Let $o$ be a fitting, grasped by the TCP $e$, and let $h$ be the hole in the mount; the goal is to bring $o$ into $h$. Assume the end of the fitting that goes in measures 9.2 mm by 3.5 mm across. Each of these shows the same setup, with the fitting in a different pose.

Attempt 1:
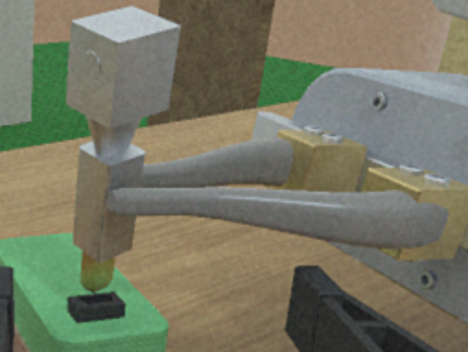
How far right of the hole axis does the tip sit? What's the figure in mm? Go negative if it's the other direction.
0.0
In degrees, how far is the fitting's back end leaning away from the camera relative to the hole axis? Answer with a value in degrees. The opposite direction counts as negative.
-12.4
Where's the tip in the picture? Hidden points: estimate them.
(97, 287)
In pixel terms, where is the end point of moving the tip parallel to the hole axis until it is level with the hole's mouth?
(96, 299)

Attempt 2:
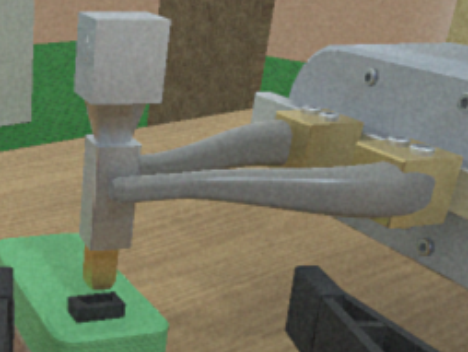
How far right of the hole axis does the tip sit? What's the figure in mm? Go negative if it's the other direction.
0.8
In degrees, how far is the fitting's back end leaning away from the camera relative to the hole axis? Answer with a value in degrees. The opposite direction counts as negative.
-0.4
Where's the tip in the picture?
(100, 287)
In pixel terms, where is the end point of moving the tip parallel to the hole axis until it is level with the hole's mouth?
(100, 292)

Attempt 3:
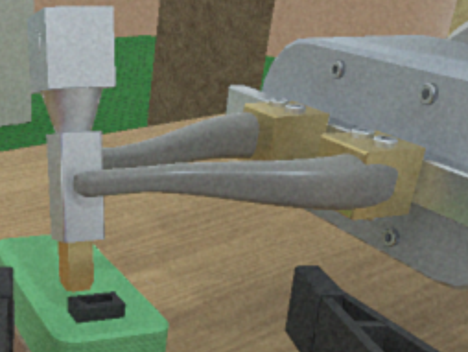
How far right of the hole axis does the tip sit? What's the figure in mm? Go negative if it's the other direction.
-4.4
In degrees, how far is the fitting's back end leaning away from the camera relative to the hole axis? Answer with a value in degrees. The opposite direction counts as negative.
14.6
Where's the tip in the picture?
(79, 290)
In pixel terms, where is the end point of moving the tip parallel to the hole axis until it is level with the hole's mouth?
(79, 300)

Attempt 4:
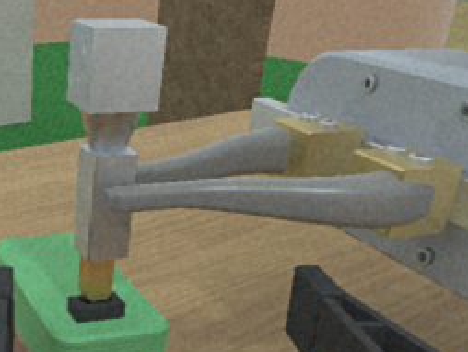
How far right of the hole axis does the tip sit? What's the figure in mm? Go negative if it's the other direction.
0.0
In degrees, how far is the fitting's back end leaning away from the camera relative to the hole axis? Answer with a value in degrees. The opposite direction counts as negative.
0.0
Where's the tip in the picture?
(96, 298)
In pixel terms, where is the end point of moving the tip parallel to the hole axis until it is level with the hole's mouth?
(96, 299)

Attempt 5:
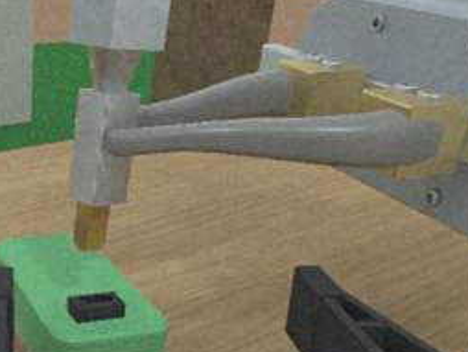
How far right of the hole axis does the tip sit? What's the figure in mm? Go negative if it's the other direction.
-2.6
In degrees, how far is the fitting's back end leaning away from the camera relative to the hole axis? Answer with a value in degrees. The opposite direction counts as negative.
5.2
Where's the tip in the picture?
(90, 249)
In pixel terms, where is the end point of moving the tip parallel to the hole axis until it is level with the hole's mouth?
(87, 292)
